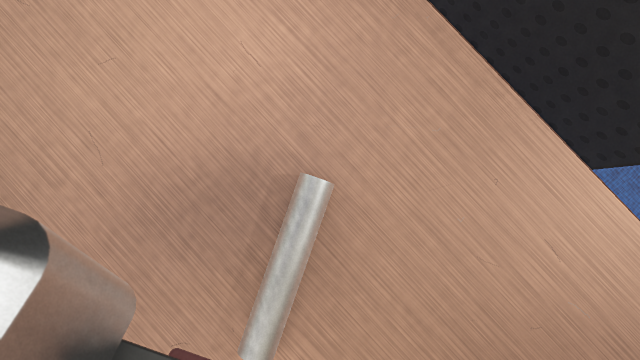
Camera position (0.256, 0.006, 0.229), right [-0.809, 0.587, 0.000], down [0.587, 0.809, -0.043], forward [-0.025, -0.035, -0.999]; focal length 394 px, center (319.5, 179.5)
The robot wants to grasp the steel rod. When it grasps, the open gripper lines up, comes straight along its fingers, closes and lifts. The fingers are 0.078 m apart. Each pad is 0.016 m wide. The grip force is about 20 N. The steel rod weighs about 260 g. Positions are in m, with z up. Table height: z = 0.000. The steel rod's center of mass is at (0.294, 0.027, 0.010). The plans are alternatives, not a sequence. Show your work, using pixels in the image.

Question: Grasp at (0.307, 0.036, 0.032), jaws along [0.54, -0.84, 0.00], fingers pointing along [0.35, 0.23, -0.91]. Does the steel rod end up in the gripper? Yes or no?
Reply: Open fingertips: (199, 277) and (346, 334)
Their height above the table: 0.032 m
Way in: clear.
Between the pads: nothing. They close 0.010 m short of it.
Answer: No

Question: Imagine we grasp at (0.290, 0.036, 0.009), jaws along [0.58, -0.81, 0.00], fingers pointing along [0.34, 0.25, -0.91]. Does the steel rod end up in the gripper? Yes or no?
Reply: Open fingertips: (235, 253) and (369, 297)
Their height above the table: 0.009 m
Way in: clear.
The fingers overlap it by 0.016 m from their tips.
Width at the pads: 0.020 m
Once gripped, the pads press on it head-on.
Weight: about 260 g
Center of mass: (286, 266)
The pads can hold that.
Answer: Yes

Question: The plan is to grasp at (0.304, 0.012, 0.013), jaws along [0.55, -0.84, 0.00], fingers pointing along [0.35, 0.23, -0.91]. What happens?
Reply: Open fingertips: (188, 231) and (322, 282)
Their height above the table: 0.013 m
Way in: clear.
The fingers overlap it by 0.011 m from their tips.
Width at the pads: 0.020 m
Once gripped, the pads press on it about 15° from head-on.
Weight: about 260 g
Center of mass: (286, 266)
The pads can hold that.
Answer: It's held firmly, and lifts cleanly.

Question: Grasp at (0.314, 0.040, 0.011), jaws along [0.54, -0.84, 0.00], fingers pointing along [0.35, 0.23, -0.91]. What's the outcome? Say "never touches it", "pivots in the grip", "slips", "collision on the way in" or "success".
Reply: Open fingertips: (204, 283) and (337, 335)
Their height above the table: 0.011 m
Way in: clear.
The fingers overlap it by 0.014 m from their tips.
Width at the pads: 0.019 m
Once gripped, the pads press on it head-on.
Weight: about 260 g
Center of mass: (286, 266)
The pads can hold that.
Answer: success
